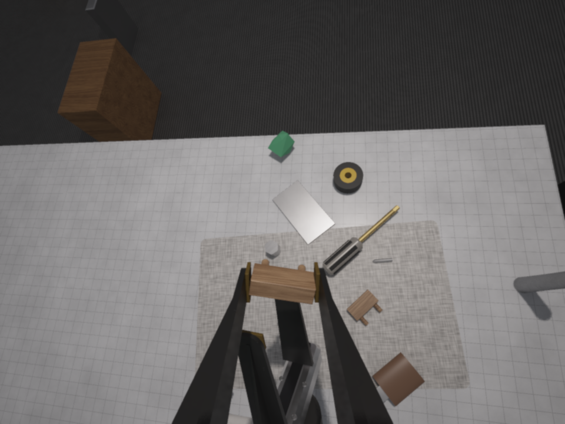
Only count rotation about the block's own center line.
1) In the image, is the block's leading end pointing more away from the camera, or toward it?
Away

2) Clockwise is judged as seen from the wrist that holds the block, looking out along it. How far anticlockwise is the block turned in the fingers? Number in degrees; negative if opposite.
-8.8

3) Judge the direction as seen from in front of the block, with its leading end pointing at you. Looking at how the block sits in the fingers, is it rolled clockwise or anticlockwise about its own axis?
Anticlockwise

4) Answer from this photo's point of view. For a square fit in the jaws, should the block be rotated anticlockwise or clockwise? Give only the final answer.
Anticlockwise

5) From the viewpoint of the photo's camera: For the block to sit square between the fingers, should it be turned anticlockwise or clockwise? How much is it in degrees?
Anticlockwise, 8.8 degrees
